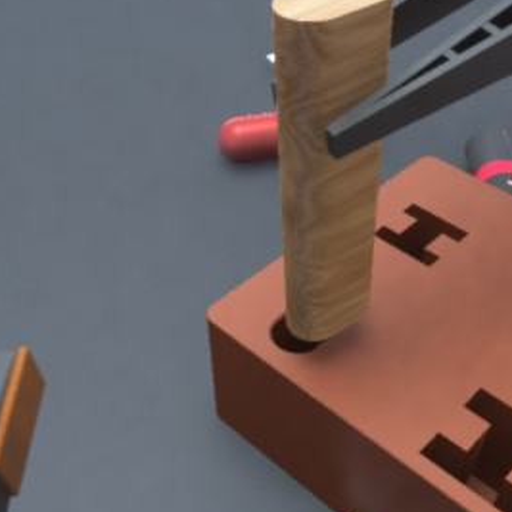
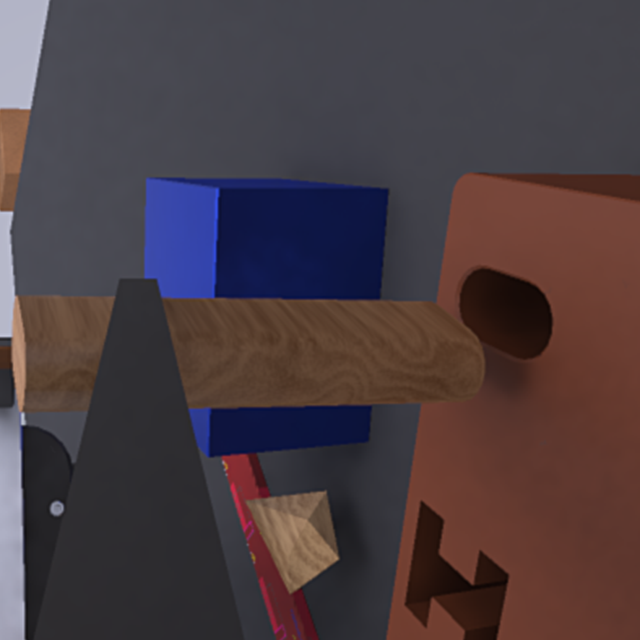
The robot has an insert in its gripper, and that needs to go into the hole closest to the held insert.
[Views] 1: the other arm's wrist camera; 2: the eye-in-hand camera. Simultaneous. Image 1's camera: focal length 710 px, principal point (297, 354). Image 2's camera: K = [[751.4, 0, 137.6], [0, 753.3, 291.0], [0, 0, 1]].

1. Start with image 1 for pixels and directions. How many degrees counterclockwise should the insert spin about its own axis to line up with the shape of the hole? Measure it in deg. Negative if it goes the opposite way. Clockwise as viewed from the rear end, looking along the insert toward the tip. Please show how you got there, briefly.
Across its tip, its midline runs from (292, 333) to (362, 292)
Matched to the hole, that would run from (298, 337) to (356, 289)
So it's rolled about 10° clockwise
=> +10

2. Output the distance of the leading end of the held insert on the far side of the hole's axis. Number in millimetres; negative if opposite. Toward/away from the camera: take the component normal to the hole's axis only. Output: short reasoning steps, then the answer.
Image 1: tip at (328, 312), hole at (309, 322)
Image 2: tip at (442, 349), hole at (499, 312)
Let g be the gap along the axis, d the offset away from image 1's camera, and s the offset to the right in image 1
s ≈ 5.2 mm
In image 1 it looks 3.0 mm out along the axis: 0.68 g + 0.73 d - 0.01 s = 3.0
In image 2 it looks 10.7 mm out along the axis: 0.75 g - 0.62 d - 0.22 s = 10.7
Solving: g = 10.9 mm, d = -5.9 mm
=> -5.9

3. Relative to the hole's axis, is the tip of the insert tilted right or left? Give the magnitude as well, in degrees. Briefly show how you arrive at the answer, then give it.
Tip at (328, 312)
50 mm back along its center line: (331, 155)
If it were straight, that would be at (342, 156)
The difference has a component of 11.3 px left
At about 4.5 px/mm, that's 11.3 / 4.5 = 2.5 mm
Its rear end leans asin(2.5 / 50) = 3° that way, so its tip points right
=> 3° right
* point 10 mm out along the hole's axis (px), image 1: (310, 298)
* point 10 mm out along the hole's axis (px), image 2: (456, 314)
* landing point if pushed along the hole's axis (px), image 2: (488, 347)
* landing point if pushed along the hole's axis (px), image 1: (326, 338)

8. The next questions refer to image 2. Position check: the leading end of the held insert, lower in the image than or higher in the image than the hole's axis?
lower
